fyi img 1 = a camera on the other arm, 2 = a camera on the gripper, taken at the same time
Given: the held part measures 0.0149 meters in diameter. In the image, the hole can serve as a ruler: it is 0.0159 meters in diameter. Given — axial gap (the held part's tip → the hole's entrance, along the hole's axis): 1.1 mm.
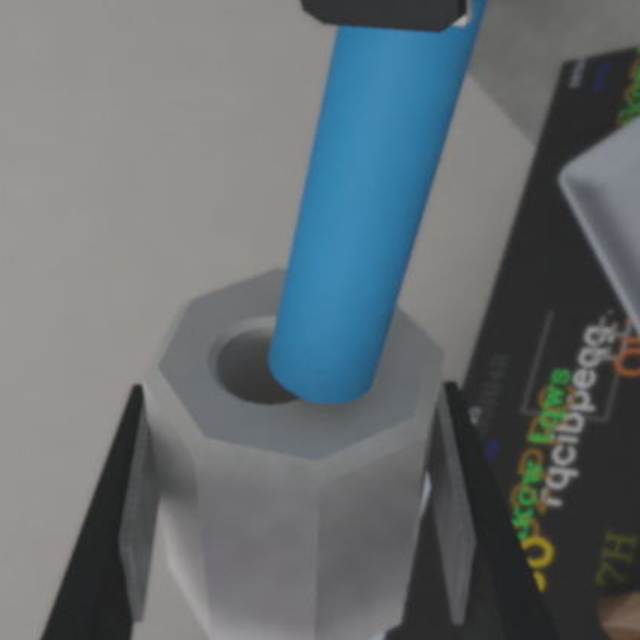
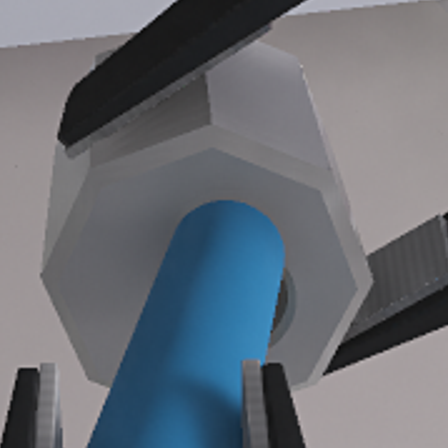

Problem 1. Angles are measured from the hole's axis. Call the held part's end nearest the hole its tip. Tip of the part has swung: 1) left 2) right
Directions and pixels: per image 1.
1
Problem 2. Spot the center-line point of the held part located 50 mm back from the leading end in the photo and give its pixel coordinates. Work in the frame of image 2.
(178, 414)
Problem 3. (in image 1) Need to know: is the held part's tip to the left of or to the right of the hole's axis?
right
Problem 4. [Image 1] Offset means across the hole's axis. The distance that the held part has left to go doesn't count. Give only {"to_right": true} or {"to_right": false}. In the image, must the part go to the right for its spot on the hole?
{"to_right": false}
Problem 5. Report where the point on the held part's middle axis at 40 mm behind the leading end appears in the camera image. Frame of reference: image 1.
(383, 119)
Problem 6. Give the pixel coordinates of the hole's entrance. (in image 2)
(228, 301)
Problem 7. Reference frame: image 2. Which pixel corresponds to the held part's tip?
(228, 249)
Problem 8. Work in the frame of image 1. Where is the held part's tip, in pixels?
(318, 376)
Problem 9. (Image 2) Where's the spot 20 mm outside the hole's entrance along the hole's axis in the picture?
(237, 376)
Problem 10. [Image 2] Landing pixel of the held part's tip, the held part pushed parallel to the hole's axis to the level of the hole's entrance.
(228, 245)
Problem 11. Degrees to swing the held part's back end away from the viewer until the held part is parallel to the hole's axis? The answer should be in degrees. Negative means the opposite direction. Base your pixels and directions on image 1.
-4.2
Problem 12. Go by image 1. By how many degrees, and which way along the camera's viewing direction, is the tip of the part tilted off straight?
4.2° toward the camera
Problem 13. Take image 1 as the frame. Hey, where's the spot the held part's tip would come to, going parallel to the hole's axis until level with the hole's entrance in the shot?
(318, 382)
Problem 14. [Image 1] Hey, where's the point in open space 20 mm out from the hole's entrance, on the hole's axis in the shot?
(268, 249)
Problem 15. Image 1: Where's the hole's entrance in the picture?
(270, 358)
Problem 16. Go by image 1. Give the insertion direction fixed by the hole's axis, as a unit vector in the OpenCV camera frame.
[0.04, 0.76, 0.65]
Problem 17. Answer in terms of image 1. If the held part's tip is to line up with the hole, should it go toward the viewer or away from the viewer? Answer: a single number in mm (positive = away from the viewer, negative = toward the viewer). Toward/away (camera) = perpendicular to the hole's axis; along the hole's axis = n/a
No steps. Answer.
4.6
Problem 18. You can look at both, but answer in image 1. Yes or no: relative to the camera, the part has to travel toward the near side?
No
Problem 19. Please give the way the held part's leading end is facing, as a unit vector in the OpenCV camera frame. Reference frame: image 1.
[-0.14, 0.79, 0.59]
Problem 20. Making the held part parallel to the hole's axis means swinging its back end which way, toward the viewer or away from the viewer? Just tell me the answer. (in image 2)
away
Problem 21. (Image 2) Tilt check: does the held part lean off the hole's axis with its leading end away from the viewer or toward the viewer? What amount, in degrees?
away, 6.7 deg
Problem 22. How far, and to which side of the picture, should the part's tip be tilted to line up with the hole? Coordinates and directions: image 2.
8.2° to the left
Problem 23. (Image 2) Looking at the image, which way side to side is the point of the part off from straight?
Right
